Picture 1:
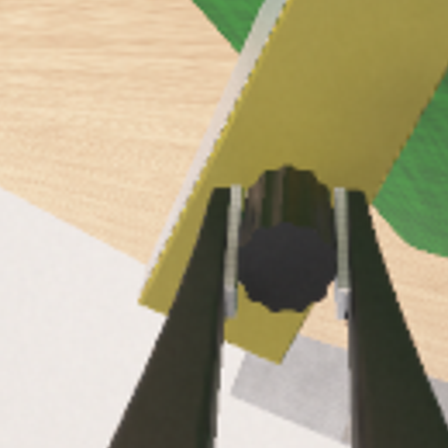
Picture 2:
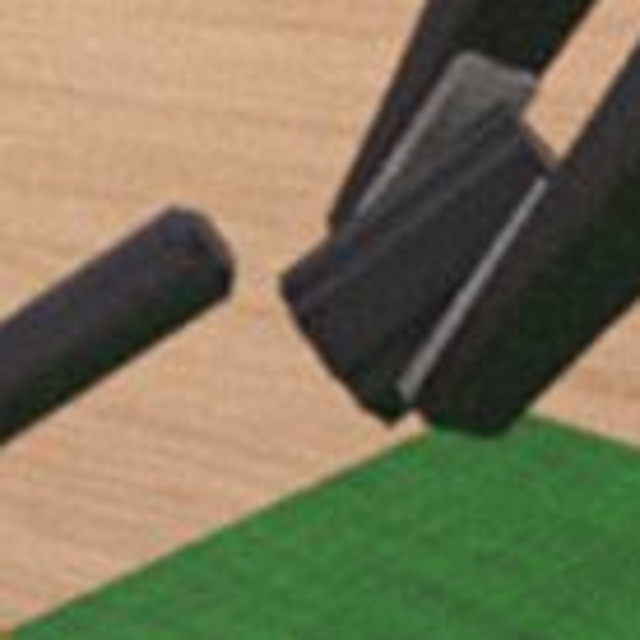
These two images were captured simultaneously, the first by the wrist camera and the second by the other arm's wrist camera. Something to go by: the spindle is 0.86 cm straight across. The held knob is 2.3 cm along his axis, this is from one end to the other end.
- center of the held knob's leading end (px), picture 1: (288, 206)
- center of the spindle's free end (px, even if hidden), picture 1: (283, 290)
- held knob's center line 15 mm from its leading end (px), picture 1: (286, 244)
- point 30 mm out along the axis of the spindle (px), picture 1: (290, 379)
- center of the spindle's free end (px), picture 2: (216, 240)
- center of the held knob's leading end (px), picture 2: (335, 352)
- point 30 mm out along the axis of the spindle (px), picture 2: (542, 23)
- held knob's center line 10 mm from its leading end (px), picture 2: (432, 277)
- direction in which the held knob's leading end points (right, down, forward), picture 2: [-0.77, 0.62, 0.17]
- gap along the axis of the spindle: 0.8 mm
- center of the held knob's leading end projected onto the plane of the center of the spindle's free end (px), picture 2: (328, 357)
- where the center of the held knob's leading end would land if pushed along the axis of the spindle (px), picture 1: (288, 204)
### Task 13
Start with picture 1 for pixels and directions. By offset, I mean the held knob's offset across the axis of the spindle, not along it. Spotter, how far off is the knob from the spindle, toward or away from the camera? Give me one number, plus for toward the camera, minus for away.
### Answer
+16.4 mm
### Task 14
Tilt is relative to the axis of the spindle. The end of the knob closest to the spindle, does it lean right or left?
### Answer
It leans right.
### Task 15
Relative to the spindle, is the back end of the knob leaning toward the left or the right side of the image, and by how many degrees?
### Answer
Toward the left side, 4 degrees
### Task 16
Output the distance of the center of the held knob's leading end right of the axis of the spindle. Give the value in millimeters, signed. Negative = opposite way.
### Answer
2.5
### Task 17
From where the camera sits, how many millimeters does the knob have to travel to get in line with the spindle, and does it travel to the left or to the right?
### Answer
2.5 mm, to the left
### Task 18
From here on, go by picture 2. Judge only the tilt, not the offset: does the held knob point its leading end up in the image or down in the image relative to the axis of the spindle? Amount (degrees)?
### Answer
down, 5°
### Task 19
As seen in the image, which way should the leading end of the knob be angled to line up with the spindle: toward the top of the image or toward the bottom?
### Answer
top
